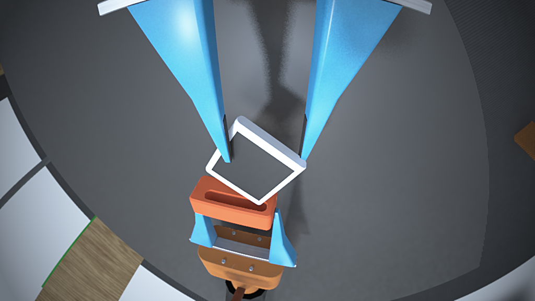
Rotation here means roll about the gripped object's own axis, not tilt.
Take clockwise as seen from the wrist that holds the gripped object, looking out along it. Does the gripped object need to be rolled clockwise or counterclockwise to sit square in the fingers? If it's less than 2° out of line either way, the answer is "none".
counterclockwise
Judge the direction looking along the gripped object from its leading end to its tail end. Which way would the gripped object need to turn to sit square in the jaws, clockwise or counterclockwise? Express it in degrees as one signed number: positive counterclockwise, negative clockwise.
-19
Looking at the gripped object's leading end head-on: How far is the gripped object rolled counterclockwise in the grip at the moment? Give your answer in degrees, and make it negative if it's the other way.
+19
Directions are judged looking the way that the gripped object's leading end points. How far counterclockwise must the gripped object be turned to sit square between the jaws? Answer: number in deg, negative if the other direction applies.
+19
